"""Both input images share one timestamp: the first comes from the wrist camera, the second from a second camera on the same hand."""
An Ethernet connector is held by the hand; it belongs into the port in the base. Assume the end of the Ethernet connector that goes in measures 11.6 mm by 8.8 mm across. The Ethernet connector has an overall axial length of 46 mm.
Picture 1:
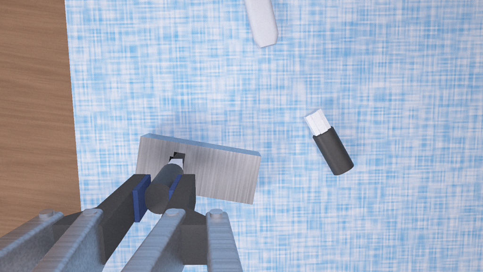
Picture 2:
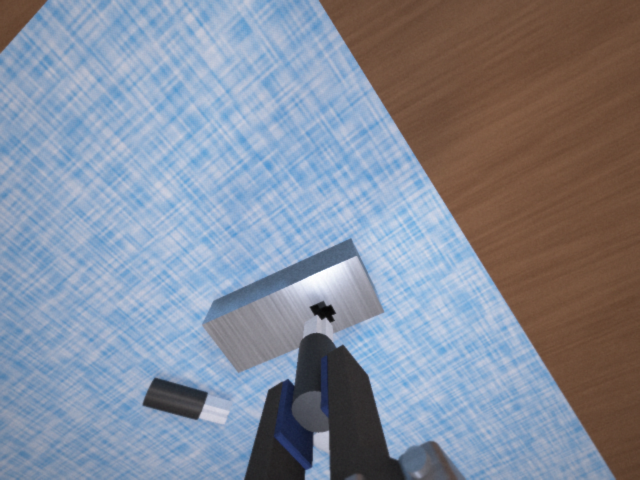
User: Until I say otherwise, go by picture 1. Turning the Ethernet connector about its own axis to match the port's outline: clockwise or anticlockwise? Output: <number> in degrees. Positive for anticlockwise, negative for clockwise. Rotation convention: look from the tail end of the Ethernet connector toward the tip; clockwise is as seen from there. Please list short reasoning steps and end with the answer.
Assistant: Across its tip, its midline runs from (170, 167) to (184, 167)
Matched to the port, that would run from (170, 166) to (184, 169)
So it's rolled about 10° anticlockwise
So: -10

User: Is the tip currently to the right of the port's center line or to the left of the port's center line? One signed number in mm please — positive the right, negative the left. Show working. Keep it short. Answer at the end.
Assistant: Tip at (177, 167), port at (178, 162)
Gap along the axis ≈ 11.0 mm
Pushed straight in, it lands at (180, 164)
Its miss has a component of 2.1 px to the right
Scale that way ≈ 1.56 px/mm
Offset = 2.1 / 1.56 = 1.3 mm
So: 1.3

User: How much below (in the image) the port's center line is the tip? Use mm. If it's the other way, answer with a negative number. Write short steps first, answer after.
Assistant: Tip at (177, 167), port at (178, 162)
Gap along the axis ≈ 11.0 mm
Pushed straight in, it lands at (180, 164)
Its miss has a component of 2.3 px toward the bottom of the picture
Scale that way ≈ 1.53 px/mm
Offset = 2.3 / 1.53 = 1.5 mm
So: 1.5

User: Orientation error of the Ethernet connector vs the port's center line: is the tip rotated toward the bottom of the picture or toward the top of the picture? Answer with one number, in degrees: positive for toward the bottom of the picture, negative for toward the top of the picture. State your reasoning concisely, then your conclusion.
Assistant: Tip at (177, 167)
30 mm back along its center line: (166, 186)
If it were straight, that would be at (167, 180)
The difference has a component of 6.0 px toward the bottom of the picture
At about 1.91 px/mm, that's 6.0 / 1.91 = 3.1 mm
Its tail end leans asin(3.1 / 30) = 6° that way, so its tip points toward the top of the picture
So: -6
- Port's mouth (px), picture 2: (322, 313)
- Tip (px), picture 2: (318, 328)
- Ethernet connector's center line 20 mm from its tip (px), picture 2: (318, 357)
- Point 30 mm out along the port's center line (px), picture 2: (325, 360)
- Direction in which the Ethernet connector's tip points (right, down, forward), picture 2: [0.01, -0.29, 0.96]
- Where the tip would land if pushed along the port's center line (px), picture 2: (318, 313)
